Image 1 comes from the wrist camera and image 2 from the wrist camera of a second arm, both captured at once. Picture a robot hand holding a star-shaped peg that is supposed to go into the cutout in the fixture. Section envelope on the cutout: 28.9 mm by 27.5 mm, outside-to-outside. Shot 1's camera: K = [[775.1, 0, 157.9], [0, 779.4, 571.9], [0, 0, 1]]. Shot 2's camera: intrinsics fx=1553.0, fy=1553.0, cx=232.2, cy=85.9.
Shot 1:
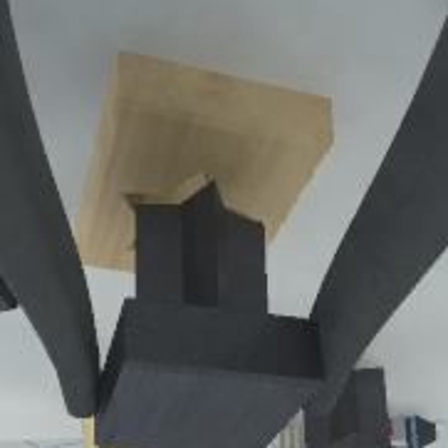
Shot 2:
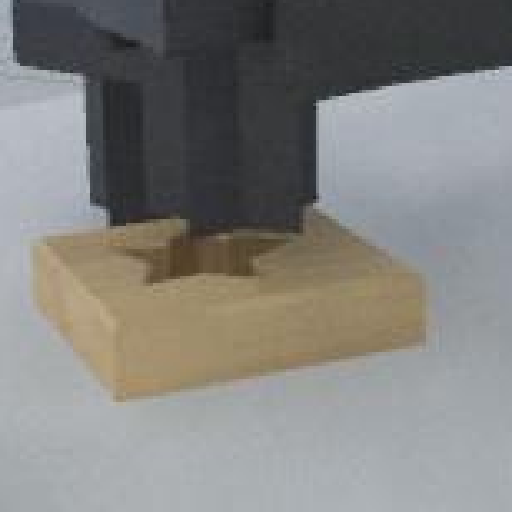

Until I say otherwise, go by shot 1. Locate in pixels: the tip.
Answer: (194, 227)
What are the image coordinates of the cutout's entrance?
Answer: (182, 220)
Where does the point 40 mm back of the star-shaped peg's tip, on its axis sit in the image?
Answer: (199, 396)
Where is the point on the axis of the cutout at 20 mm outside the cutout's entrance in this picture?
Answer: (183, 299)
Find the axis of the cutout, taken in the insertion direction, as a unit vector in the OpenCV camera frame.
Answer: [-0.01, -0.97, 0.24]
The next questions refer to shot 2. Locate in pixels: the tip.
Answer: (236, 214)
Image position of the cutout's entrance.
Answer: (200, 253)
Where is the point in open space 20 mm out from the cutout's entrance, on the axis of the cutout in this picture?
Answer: (196, 134)
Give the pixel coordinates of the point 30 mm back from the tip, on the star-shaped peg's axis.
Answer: (231, 31)
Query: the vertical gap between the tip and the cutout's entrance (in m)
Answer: 0.006 m
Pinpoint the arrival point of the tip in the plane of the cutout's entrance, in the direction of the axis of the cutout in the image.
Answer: (237, 250)
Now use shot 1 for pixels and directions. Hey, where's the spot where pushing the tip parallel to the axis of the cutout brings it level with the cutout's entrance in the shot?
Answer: (194, 203)
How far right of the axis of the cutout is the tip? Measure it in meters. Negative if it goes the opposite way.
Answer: 0.003
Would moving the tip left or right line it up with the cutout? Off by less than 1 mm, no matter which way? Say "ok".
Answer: Left
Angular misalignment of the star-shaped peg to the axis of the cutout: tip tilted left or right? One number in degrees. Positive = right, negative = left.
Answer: 0
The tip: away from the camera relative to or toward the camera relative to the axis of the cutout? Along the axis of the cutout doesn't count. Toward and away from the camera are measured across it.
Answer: Toward
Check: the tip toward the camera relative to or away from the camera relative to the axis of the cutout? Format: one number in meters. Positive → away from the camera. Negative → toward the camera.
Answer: -0.005
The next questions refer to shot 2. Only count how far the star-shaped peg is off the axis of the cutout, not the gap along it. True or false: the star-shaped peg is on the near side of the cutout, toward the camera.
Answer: False
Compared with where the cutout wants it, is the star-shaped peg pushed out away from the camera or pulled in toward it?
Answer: Pushed out
